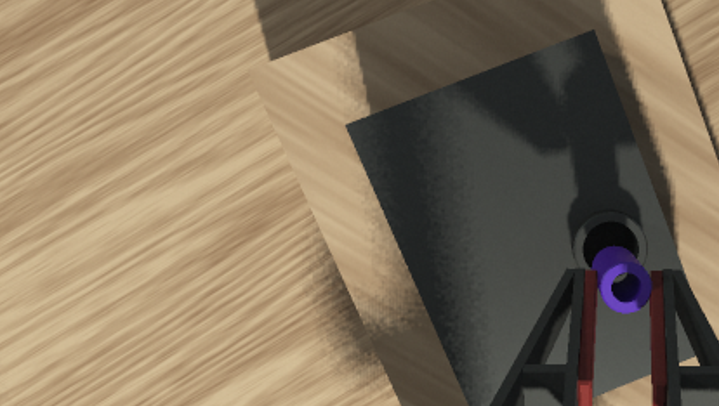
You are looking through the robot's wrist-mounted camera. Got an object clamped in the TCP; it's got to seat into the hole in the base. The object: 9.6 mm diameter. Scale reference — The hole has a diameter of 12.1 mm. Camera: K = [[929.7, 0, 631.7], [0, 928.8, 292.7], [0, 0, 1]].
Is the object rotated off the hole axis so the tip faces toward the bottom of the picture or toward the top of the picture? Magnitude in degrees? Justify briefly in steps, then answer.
Tip at (614, 268)
20 mm back along its center line: (625, 285)
If it were straight, that would be at (625, 285)
The difference has a component of 0.0 px toward the top of the picture
At about 5.33 px/mm, that's 0.0 / 5.33 = 0.0 mm
Its tail end leans asin(0.0 / 20) = 0° that way
=> 0°

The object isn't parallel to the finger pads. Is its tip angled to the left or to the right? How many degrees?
left, 6°

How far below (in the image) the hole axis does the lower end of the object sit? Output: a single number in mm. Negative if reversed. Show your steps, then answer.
Tip at (614, 268), hole at (610, 249)
Gap along the axis ≈ 9.0 mm
Pushed straight in, it lands at (610, 262)
Its miss has a component of 13.1 px toward the bottom of the picture
Scale that way ≈ 4.6 px/mm
Offset = 13.1 / 4.6 = 2.8 mm
=> 2.8

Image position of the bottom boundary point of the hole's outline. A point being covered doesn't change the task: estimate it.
(611, 277)

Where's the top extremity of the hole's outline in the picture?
(610, 221)

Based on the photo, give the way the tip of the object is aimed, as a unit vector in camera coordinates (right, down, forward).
[-0.11, -0.18, 0.98]

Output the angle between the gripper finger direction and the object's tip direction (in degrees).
27°

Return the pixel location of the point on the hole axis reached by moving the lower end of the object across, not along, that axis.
(615, 255)
